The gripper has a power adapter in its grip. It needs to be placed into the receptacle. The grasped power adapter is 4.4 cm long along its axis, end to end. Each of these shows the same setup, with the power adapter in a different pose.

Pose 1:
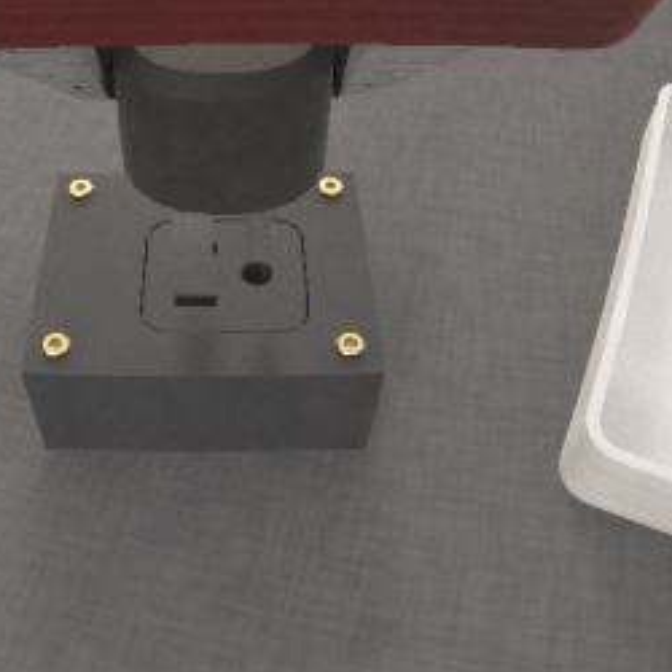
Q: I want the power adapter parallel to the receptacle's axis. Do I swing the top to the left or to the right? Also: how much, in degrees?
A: 0 degrees

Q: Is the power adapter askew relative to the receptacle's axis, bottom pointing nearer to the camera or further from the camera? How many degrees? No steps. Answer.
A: 0 degrees

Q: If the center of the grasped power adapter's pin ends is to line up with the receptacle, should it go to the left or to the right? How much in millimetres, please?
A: 0.0 mm

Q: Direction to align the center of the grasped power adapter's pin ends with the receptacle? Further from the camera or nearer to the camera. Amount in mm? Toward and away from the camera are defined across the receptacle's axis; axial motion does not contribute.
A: 0.0 mm

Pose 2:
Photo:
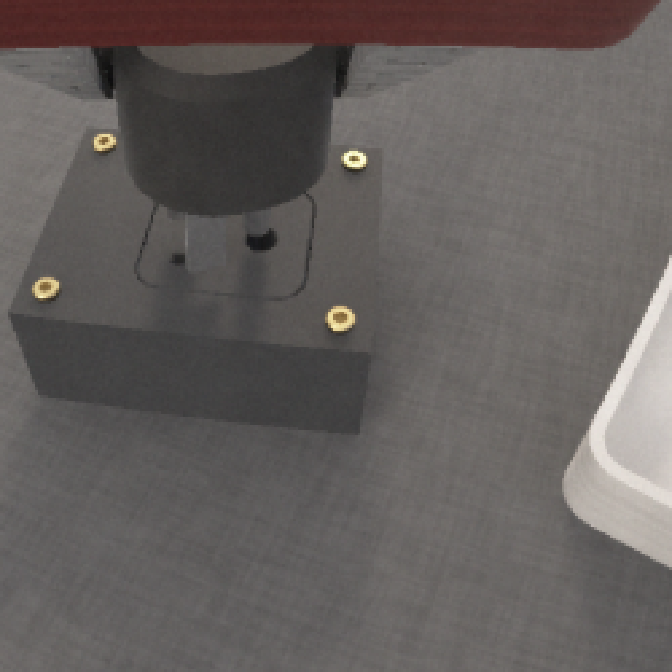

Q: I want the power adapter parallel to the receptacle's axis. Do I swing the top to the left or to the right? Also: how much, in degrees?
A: 2 degrees left

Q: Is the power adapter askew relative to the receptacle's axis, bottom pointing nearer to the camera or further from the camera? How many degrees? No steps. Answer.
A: 0 degrees

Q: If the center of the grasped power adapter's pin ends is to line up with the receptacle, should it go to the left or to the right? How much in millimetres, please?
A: 0.7 mm right

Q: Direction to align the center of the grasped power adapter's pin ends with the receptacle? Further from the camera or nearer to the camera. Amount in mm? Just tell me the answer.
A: 2.6 mm further

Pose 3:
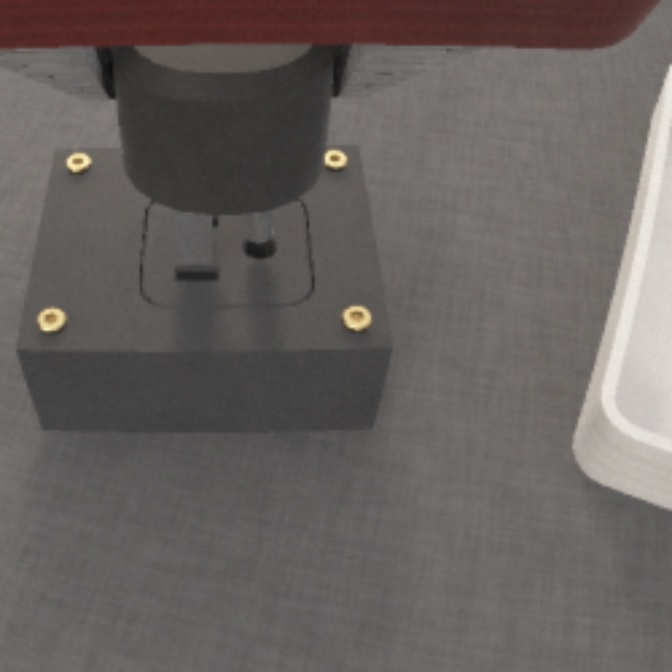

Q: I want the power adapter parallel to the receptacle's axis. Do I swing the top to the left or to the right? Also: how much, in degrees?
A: 0 degrees

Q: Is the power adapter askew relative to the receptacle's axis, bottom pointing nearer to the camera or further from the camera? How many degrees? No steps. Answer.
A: 0 degrees

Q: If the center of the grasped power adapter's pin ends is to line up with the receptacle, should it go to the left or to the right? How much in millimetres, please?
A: 0.3 mm right

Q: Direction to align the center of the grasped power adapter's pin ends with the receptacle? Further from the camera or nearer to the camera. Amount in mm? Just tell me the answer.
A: 0.1 mm further

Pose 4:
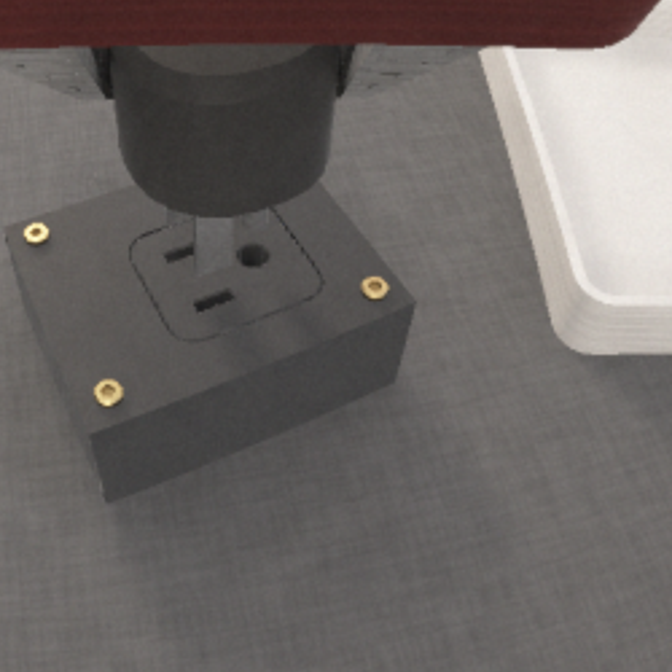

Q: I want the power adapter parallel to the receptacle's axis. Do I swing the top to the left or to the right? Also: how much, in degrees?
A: 0 degrees

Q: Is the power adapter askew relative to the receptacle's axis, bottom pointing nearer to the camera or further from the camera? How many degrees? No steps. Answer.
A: 0 degrees

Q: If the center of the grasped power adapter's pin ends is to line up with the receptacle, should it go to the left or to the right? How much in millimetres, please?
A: 0.1 mm left

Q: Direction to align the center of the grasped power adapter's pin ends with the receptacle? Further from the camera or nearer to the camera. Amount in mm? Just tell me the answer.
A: 0.0 mm

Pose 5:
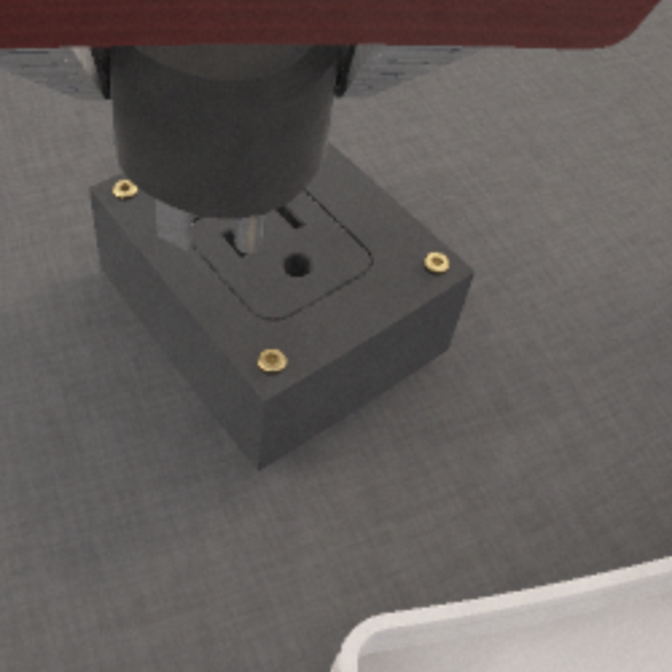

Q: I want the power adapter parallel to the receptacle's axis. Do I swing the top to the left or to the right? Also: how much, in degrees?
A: 1 degree left

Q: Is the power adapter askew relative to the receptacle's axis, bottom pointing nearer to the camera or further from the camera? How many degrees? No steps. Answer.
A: 1 degree further

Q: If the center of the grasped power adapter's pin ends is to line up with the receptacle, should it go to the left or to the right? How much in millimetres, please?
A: 10.9 mm right

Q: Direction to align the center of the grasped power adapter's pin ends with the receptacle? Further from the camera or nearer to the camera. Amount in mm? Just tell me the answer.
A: 8.1 mm further

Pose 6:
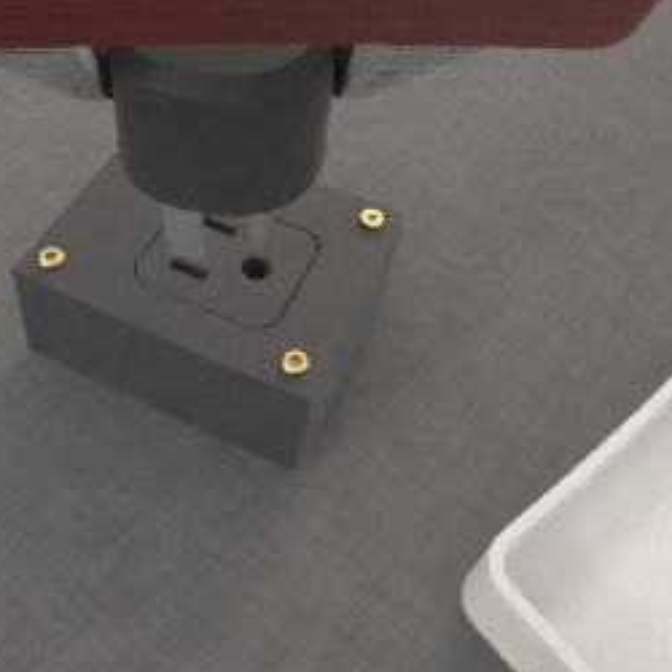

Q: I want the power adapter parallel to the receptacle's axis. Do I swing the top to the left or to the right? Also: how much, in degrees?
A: 2 degrees right

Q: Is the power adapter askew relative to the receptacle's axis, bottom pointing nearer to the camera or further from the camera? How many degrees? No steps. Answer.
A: 0 degrees

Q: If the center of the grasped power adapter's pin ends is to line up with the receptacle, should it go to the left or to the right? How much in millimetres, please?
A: 0.9 mm right

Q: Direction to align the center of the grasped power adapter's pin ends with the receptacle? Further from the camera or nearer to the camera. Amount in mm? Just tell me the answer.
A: 6.6 mm further
